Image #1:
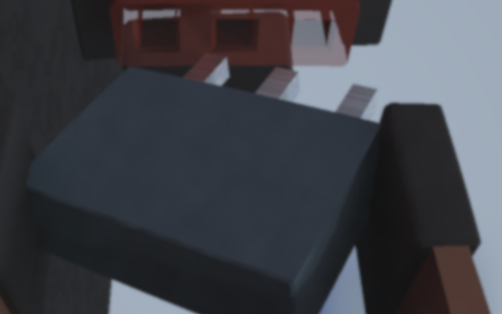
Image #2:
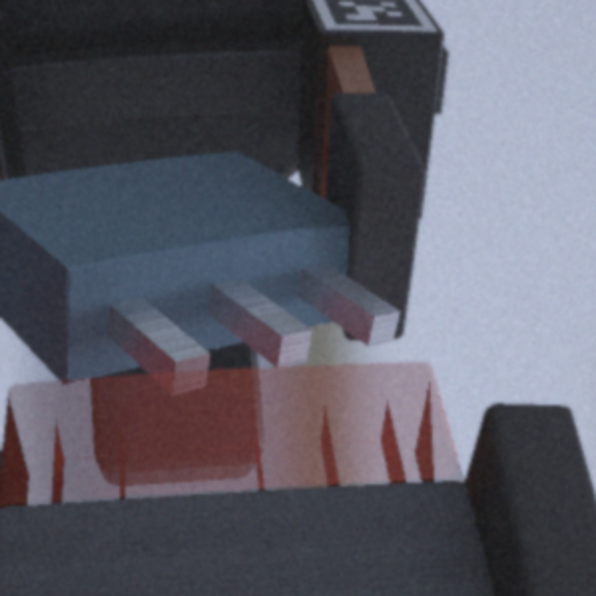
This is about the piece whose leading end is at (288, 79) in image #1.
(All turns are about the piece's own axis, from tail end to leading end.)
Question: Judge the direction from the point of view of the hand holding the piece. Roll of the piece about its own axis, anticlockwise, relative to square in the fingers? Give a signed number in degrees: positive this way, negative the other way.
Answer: 9.3
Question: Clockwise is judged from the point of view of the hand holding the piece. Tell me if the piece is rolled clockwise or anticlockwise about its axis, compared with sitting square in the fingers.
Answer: Anticlockwise
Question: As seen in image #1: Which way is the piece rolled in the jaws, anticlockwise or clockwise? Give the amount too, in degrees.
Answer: Anticlockwise, 9.3°
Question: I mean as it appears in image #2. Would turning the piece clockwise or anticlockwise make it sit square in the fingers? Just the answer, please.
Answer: Anticlockwise
